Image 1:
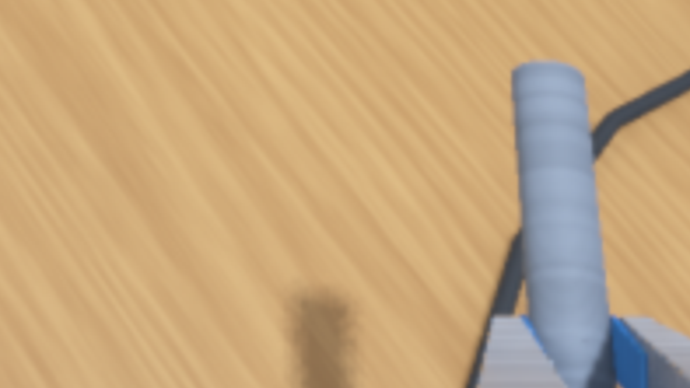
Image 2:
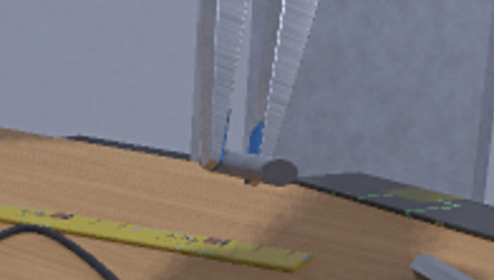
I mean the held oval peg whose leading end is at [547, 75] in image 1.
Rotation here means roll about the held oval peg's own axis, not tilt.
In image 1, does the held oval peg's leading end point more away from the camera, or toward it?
away
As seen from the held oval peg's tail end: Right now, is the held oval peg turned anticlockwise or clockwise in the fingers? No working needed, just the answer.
clockwise
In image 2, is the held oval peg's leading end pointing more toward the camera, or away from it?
toward
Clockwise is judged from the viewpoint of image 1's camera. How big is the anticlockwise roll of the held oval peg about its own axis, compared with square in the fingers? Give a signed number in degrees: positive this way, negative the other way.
-17
